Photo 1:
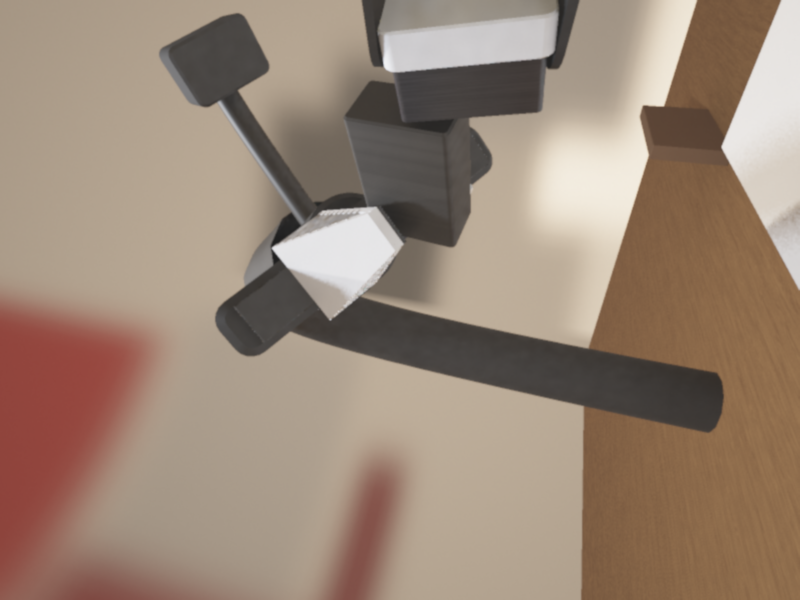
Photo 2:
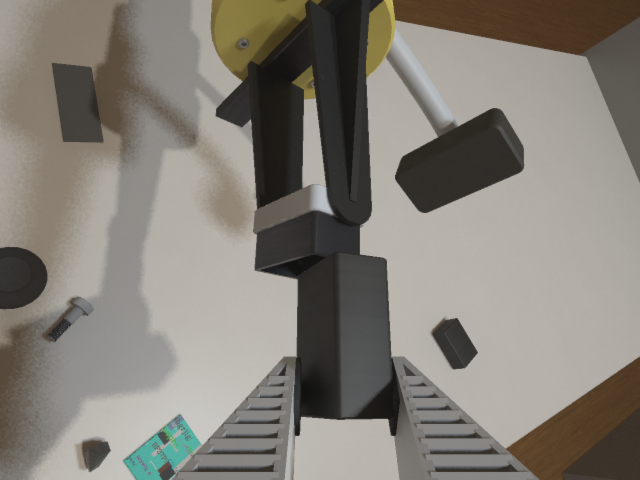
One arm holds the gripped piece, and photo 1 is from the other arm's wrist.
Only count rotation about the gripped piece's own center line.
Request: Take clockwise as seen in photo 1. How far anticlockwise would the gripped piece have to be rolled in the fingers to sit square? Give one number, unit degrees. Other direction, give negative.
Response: -24

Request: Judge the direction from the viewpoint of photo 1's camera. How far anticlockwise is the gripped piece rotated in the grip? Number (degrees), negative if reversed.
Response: +24

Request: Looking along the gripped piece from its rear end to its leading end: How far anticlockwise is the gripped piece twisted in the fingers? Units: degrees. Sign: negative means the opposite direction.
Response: -24
